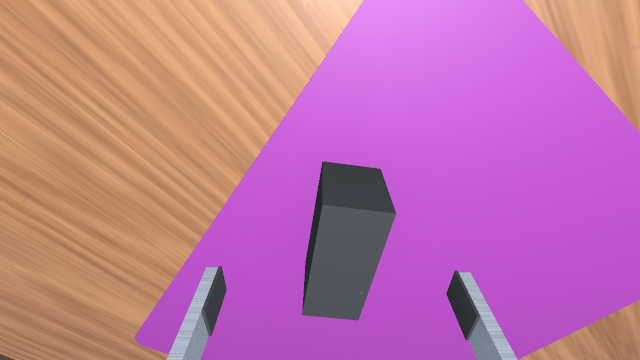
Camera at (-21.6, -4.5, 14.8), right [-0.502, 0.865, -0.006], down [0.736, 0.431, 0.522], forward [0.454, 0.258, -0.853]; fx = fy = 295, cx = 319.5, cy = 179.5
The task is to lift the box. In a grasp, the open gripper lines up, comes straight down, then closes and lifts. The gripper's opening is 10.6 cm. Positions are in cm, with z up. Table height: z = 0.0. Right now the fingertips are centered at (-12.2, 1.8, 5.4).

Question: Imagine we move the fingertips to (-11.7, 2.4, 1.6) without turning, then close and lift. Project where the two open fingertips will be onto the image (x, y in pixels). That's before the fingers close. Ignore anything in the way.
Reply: (249, 235) and (427, 238)

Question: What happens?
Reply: It's held firmly, and lifts cleanly.

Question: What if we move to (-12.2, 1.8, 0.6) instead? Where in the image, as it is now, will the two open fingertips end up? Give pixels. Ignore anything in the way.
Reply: (246, 214) and (420, 217)

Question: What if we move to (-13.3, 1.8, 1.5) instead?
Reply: (250, 211) and (437, 215)

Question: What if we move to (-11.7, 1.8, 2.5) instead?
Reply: (235, 242) and (424, 245)

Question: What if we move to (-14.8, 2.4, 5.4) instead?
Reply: (258, 248) and (501, 253)

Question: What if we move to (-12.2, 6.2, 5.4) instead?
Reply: (307, 308) and (515, 312)

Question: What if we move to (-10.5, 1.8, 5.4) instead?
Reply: (212, 298) and (425, 302)

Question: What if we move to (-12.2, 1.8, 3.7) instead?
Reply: (234, 250) and (437, 254)

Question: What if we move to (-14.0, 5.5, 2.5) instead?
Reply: (313, 240) and (502, 244)
